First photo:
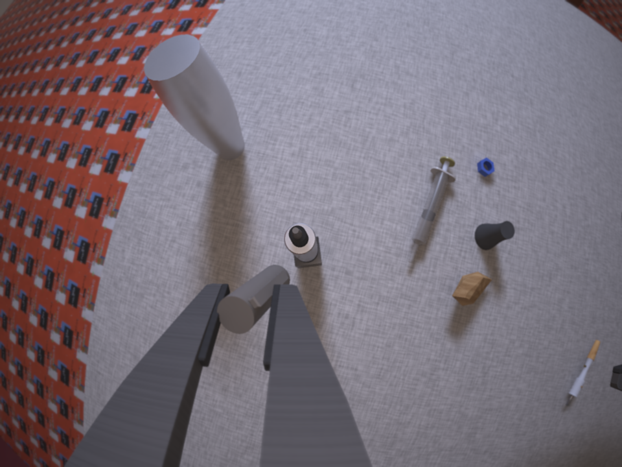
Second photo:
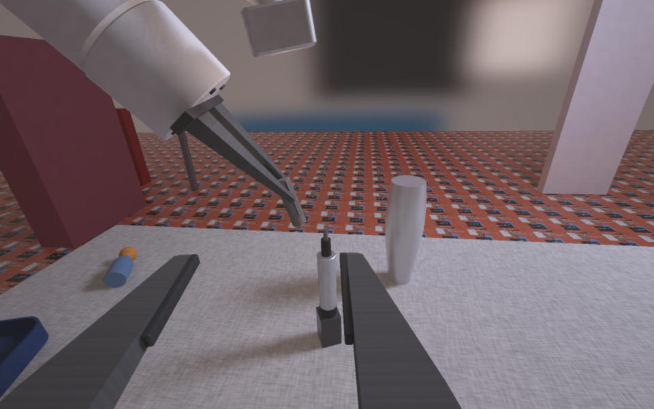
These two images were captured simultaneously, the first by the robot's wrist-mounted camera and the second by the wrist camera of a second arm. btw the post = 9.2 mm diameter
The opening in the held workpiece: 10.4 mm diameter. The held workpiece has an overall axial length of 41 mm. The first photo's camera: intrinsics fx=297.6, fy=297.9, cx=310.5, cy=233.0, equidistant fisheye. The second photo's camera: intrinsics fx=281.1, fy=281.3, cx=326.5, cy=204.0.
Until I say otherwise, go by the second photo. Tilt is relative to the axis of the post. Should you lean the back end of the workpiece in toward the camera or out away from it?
toward

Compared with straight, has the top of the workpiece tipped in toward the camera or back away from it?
It has tipped 8 degrees back away from the camera.

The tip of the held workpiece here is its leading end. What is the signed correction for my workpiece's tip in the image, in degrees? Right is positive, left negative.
-17°

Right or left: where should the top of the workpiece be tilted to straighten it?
right

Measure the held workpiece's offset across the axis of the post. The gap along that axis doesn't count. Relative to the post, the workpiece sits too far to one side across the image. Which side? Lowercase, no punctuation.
left

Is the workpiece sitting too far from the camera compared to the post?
Yes

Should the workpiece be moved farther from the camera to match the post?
No
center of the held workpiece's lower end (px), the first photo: [276, 278]
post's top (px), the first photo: [295, 230]
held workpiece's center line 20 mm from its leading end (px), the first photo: [259, 293]
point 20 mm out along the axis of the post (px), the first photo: [290, 221]
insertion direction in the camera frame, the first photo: [0.04, 0.16, 0.99]
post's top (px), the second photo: [325, 228]
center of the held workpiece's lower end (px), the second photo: [299, 223]
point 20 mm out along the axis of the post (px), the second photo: [324, 207]
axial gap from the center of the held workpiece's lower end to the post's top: 3.1 mm
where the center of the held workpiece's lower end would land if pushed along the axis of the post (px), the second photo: [299, 226]
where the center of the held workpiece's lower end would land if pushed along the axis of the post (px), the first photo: [277, 278]

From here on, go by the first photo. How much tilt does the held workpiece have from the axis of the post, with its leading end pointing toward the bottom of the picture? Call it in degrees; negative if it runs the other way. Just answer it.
-16

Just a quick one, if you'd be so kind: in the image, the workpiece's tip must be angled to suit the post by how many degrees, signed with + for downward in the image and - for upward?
+16°
